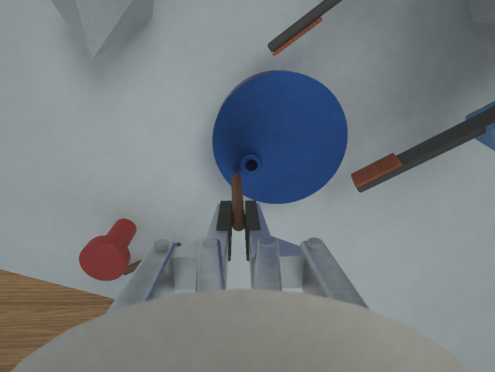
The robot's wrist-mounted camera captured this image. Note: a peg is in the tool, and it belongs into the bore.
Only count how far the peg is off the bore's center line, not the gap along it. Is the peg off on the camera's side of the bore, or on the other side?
the other side
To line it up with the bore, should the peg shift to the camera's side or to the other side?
the camera's side
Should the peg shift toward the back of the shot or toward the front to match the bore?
Toward the front
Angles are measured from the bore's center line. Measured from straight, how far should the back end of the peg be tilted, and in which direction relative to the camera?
2.5°, toward the camera
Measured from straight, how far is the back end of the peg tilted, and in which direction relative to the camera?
2.5°, away from the camera
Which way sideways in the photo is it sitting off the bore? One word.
left
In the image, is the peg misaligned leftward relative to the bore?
Yes
